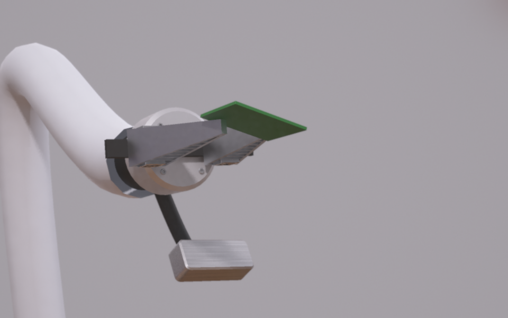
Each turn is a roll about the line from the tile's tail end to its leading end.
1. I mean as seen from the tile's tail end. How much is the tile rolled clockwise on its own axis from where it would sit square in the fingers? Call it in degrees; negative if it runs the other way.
-18
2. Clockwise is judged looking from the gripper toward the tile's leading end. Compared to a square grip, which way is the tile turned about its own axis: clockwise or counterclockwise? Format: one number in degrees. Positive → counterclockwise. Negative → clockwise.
+18
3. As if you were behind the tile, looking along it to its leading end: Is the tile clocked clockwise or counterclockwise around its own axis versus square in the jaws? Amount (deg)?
18° counterclockwise
